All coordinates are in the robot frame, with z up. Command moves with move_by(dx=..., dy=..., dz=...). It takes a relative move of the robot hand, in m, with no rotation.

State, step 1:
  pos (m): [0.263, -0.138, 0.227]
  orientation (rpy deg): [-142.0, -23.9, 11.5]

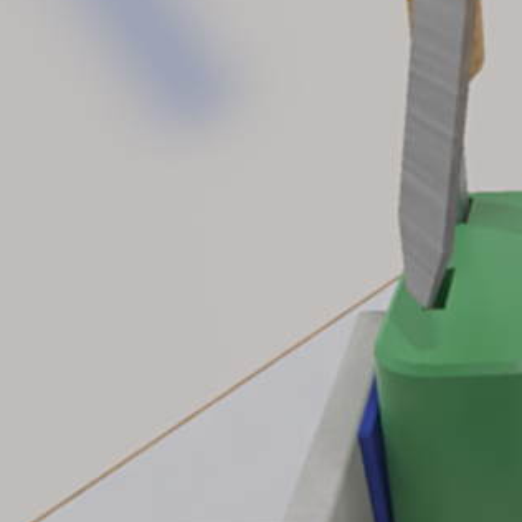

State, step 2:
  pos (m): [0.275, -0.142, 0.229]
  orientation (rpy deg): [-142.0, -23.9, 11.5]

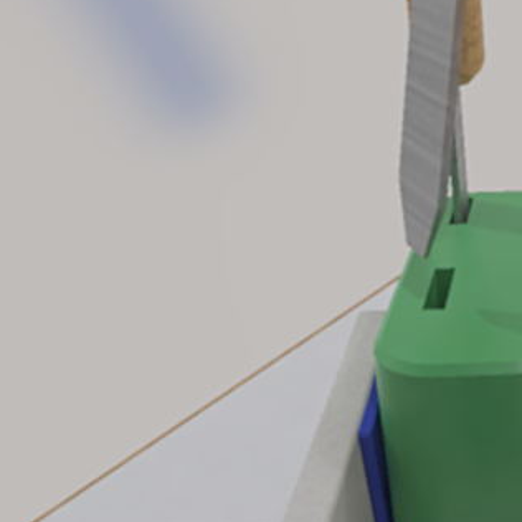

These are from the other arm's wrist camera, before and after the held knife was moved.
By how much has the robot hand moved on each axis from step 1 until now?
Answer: [0.012, -0.004, 0.002]
